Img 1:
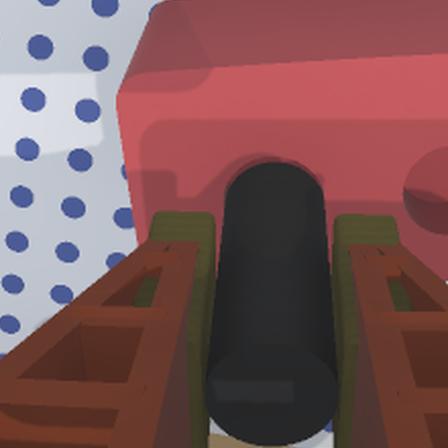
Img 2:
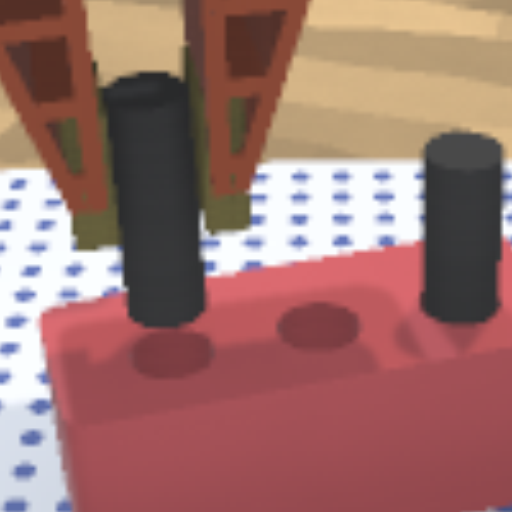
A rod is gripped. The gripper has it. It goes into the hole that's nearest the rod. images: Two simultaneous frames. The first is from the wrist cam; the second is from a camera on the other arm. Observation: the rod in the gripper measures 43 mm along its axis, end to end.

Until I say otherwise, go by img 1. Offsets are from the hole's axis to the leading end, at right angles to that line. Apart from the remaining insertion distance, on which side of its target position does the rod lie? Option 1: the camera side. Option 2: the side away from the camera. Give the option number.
1

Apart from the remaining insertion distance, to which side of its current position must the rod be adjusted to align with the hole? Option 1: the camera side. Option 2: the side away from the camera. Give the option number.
2

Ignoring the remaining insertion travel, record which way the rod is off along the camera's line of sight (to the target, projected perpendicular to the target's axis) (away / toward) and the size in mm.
Toward, 3.5 mm
